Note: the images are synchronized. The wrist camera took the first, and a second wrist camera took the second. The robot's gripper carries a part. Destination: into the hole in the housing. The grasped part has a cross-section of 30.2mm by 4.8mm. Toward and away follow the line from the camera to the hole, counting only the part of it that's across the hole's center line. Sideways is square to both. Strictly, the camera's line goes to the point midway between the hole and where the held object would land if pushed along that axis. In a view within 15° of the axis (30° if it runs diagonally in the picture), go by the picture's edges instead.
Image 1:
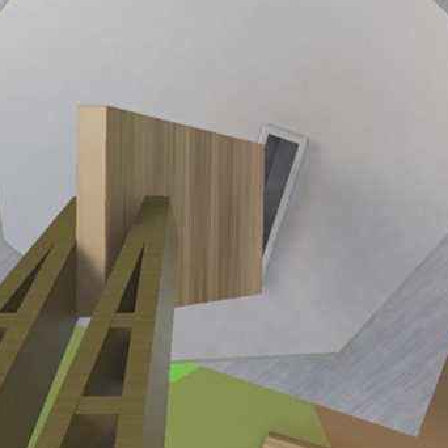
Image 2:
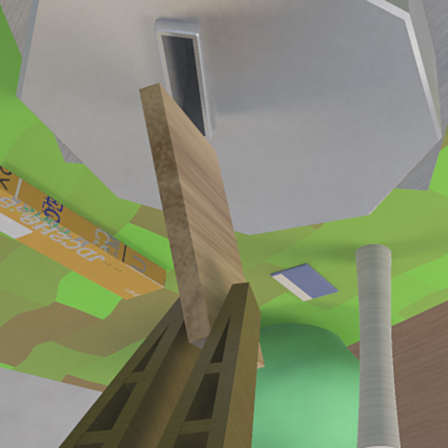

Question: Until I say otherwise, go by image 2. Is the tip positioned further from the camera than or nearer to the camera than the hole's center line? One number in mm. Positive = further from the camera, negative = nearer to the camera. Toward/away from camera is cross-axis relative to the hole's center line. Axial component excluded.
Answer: 0
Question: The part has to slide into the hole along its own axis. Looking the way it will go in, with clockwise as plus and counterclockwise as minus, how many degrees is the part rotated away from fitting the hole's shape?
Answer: -19.5°
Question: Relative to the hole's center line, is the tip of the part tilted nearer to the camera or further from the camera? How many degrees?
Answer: Nearer, 4.1°
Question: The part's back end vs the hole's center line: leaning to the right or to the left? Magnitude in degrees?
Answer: Right, 15.7°
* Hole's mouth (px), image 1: (261, 209)
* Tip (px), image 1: (252, 219)
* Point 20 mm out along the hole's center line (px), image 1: (243, 228)
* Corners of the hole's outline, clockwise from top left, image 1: (268, 133), (299, 143), (254, 284), (224, 273)
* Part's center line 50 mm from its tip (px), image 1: (128, 213)
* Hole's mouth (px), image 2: (185, 89)
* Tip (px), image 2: (180, 122)
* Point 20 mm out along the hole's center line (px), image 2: (176, 152)
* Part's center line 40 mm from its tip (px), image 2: (212, 270)
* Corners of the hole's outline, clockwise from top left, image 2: (161, 34), (192, 38), (205, 136), (179, 133)
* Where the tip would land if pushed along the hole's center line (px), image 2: (185, 89)
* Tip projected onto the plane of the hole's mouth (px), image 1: (261, 209)
